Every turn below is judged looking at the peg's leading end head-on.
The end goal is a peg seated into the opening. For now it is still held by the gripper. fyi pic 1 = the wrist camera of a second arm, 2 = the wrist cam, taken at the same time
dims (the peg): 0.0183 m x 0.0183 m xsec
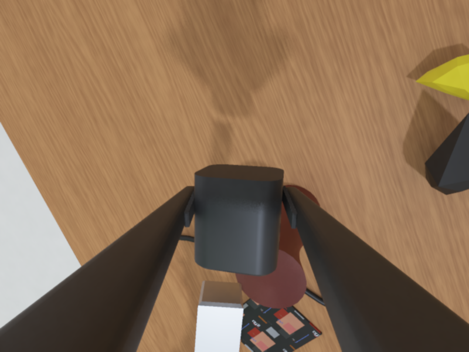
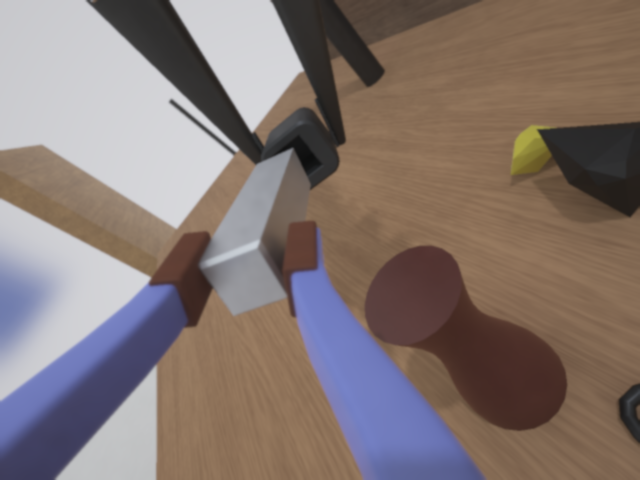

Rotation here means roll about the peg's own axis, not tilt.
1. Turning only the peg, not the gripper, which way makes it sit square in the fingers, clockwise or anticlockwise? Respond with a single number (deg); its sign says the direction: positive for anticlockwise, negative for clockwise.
18.4
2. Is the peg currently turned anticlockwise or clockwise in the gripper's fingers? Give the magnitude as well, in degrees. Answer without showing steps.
18.4 deg clockwise
